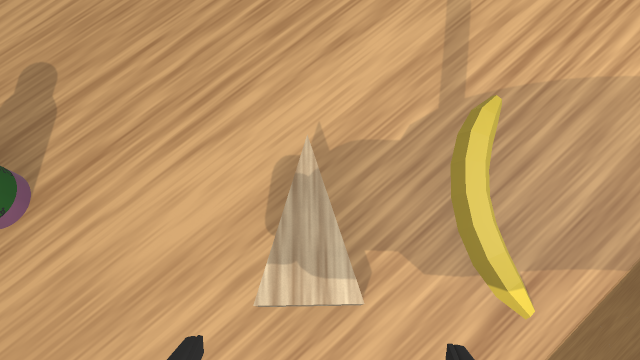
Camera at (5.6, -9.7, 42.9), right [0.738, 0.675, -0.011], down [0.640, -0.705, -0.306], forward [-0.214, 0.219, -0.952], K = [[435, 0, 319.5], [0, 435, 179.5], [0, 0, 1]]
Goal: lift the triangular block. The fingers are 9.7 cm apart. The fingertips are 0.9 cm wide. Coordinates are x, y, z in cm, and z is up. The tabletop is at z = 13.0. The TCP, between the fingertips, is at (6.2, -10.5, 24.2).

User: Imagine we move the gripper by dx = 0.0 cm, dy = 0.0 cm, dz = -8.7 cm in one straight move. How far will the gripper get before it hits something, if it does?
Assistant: All the way
